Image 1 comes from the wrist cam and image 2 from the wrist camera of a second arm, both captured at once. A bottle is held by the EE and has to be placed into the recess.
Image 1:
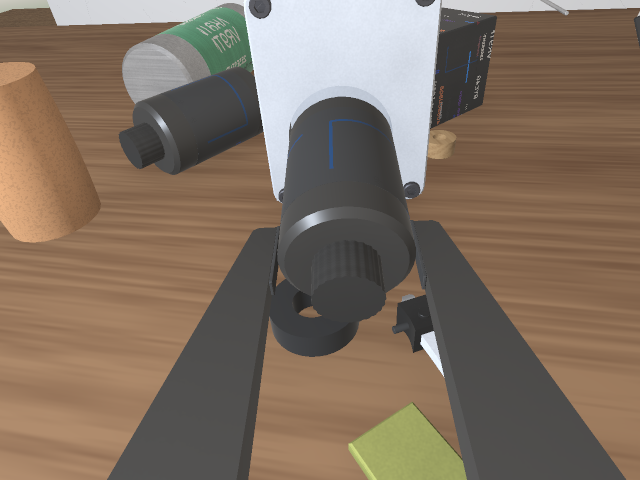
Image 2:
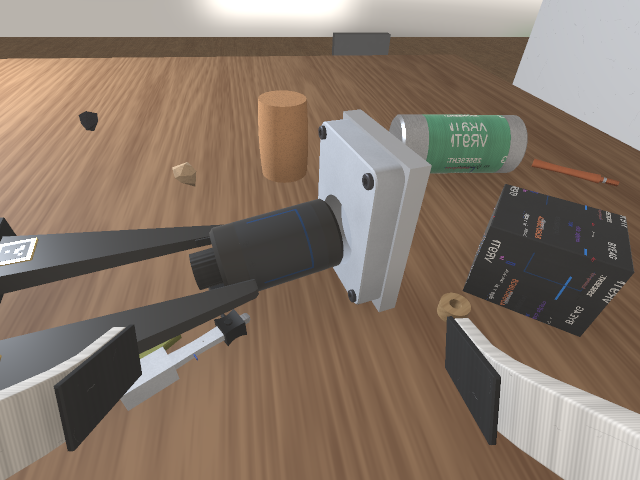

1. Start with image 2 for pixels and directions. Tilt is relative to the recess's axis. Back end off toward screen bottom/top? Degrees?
Toward screen bottom, 4°
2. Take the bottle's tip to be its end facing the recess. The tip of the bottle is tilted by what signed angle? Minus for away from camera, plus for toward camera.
+3°
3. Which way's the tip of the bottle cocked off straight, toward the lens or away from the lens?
Toward
